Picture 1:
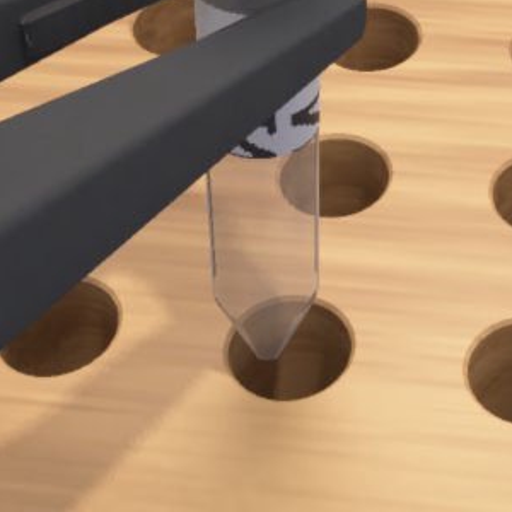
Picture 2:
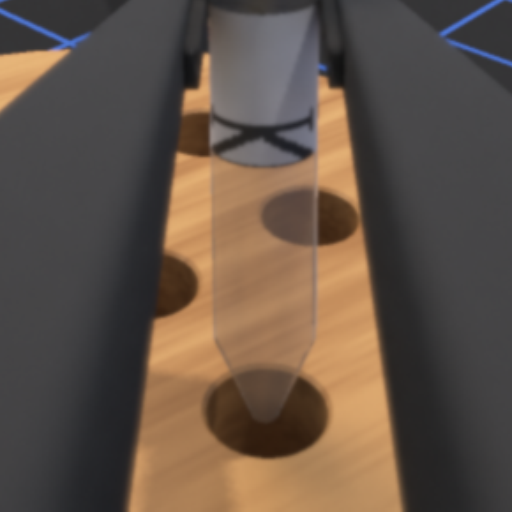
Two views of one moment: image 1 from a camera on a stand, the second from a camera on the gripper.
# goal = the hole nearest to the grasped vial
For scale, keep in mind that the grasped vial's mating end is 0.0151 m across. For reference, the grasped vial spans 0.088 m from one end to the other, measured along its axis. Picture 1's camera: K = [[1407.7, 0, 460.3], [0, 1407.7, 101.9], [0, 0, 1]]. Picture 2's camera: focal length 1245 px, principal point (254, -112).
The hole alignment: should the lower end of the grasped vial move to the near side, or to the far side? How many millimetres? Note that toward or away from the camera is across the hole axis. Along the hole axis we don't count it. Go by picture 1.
2 mm to the far side
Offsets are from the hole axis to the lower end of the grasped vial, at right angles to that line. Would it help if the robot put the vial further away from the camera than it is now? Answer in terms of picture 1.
Yes
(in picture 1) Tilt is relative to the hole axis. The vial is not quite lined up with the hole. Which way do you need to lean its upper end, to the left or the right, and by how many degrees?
To the left, 4.9°
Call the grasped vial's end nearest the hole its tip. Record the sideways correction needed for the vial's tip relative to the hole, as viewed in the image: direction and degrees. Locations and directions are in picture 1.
Right, 4.9°
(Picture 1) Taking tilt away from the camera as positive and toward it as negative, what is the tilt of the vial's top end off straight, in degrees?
+5.1°
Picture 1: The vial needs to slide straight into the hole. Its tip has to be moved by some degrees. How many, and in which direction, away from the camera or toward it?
5.1 degrees, away from the camera.
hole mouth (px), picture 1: (289, 346)
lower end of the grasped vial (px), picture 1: (268, 351)
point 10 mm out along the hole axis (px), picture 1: (283, 304)
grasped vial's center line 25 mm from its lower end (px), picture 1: (264, 226)
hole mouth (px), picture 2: (267, 408)
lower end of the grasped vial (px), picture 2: (265, 414)
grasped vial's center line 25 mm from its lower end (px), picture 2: (264, 262)
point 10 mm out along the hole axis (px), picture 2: (268, 354)
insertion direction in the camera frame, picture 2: [-0.02, 0.94, 0.34]
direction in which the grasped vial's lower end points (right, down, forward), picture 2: [0.00, 0.98, 0.22]
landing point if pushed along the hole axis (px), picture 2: (264, 426)
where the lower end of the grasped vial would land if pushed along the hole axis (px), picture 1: (269, 360)
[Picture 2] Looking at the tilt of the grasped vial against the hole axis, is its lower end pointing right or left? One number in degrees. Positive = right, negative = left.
1.4
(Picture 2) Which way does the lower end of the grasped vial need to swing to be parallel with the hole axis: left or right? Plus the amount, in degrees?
1.4° left
